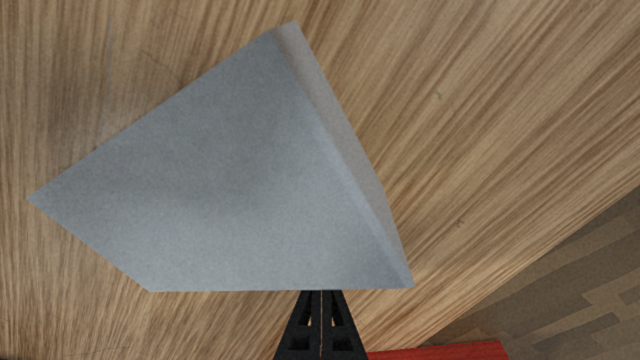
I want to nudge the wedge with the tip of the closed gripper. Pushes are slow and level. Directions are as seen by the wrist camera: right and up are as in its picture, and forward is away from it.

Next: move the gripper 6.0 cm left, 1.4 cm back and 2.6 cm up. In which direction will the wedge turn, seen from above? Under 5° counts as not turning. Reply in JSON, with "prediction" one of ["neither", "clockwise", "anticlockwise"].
{"prediction": "clockwise"}

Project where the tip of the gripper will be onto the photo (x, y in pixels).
(151, 225)

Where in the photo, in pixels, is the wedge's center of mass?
(228, 194)

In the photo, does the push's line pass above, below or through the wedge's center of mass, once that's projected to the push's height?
Below it
